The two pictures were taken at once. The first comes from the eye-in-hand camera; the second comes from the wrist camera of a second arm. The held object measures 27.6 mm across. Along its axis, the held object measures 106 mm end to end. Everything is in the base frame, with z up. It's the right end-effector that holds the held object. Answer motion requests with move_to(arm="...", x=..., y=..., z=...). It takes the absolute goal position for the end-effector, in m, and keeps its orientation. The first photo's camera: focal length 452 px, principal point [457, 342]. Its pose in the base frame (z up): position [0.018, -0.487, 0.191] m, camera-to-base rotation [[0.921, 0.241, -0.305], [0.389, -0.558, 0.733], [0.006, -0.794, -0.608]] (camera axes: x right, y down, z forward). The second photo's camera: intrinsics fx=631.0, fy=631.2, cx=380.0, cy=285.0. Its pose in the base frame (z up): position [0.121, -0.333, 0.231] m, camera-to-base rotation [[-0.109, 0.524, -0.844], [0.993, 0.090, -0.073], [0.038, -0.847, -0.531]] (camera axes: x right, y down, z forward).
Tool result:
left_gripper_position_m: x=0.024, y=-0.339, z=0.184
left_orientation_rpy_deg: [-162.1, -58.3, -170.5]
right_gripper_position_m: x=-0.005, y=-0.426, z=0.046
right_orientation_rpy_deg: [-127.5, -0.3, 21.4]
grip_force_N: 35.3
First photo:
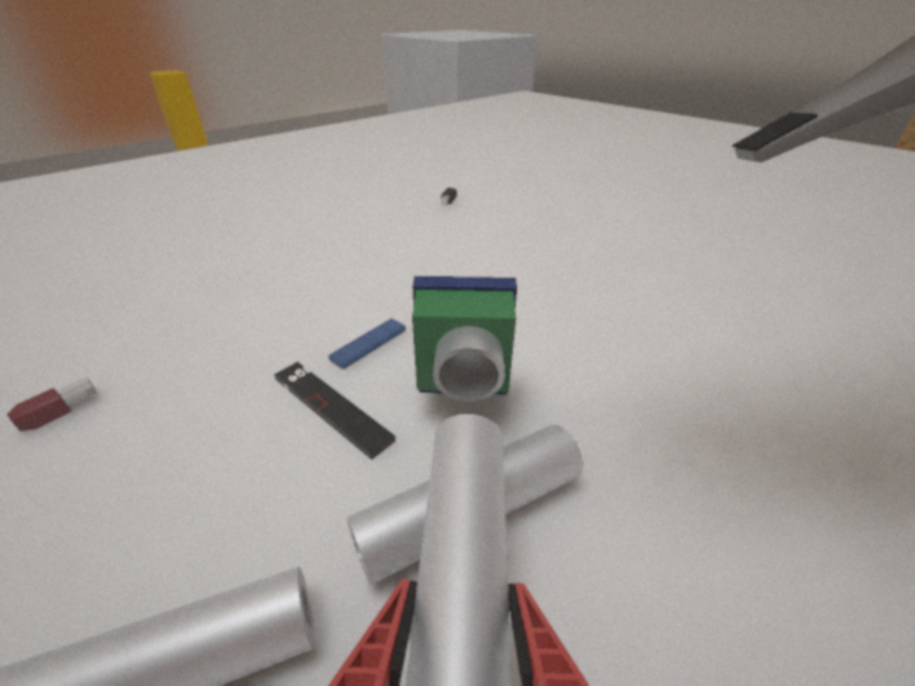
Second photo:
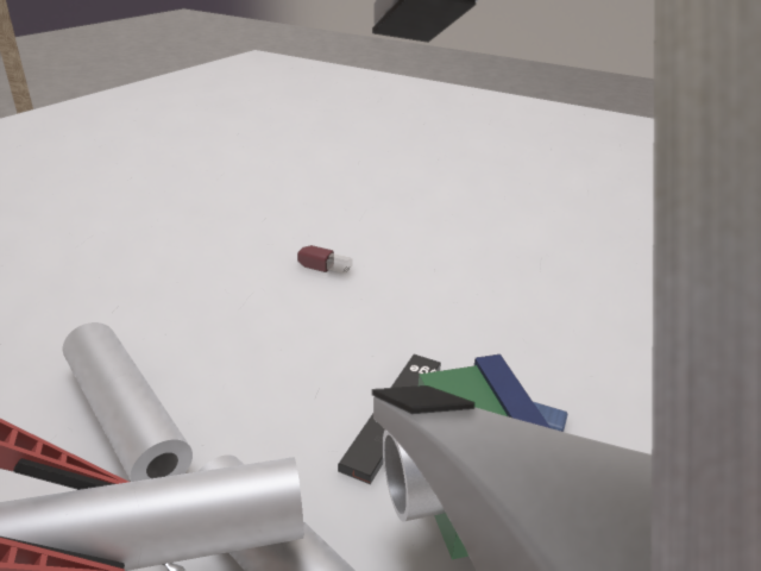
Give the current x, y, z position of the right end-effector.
x=-0.005, y=-0.426, z=0.046
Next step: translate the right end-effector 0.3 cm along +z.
move_to(arm="right", x=-0.005, y=-0.426, z=0.049)
